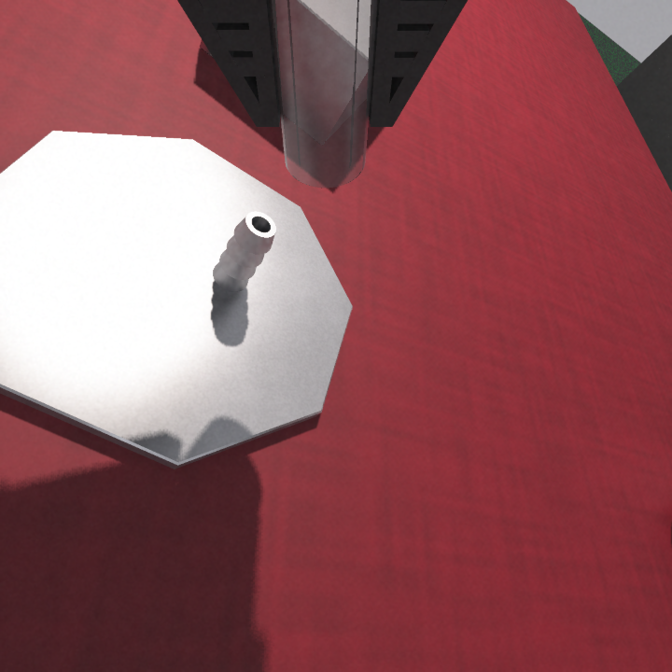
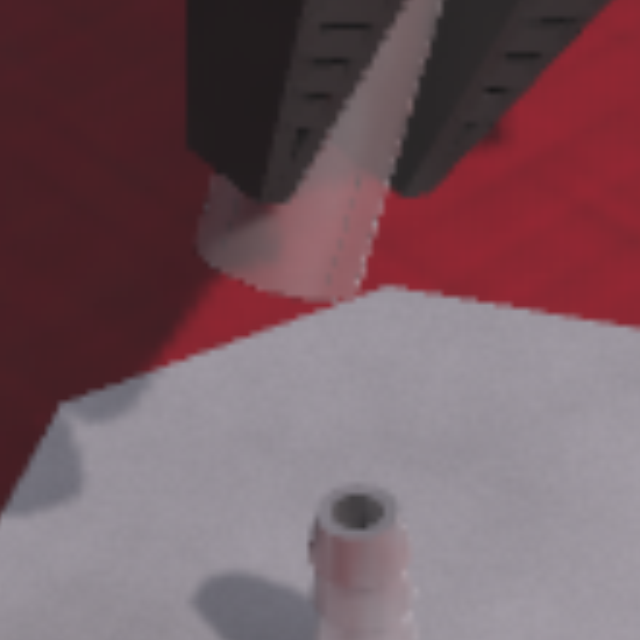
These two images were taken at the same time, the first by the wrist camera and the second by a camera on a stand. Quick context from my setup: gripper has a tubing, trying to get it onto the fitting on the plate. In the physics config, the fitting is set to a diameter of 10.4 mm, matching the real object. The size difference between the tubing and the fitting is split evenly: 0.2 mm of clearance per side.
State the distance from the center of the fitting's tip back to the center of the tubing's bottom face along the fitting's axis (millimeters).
29.4 mm
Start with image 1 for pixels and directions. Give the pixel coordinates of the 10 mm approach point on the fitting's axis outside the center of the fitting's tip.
(276, 197)
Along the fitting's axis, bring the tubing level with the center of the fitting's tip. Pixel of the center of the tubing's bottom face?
(269, 247)
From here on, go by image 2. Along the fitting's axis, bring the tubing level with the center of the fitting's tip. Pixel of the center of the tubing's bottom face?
(292, 493)
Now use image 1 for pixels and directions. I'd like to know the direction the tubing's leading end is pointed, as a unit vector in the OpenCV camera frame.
[-0.02, 0.49, 0.87]
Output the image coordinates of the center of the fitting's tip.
(261, 224)
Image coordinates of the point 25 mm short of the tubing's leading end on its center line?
(323, 34)
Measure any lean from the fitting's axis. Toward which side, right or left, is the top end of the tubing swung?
left
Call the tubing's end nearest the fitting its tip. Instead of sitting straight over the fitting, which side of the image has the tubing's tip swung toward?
Right
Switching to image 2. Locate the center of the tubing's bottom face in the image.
(275, 269)
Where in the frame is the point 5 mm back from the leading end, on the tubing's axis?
(288, 221)
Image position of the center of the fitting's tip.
(357, 511)
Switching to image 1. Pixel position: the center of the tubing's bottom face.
(325, 160)
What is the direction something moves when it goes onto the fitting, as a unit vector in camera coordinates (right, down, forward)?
[-0.49, 0.47, 0.73]
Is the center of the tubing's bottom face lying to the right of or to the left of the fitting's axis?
Right
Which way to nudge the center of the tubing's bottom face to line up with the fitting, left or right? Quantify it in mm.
Left, 4.6 mm
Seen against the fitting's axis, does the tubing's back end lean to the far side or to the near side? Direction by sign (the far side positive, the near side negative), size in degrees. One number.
-13
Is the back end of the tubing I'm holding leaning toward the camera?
Yes.
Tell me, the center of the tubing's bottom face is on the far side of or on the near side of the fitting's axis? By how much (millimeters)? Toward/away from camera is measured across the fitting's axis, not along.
Near side, 5.3 mm
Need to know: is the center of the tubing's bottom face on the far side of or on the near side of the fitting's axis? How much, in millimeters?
Near side, 5.3 mm
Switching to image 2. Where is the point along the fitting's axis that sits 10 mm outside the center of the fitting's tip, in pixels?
(352, 436)
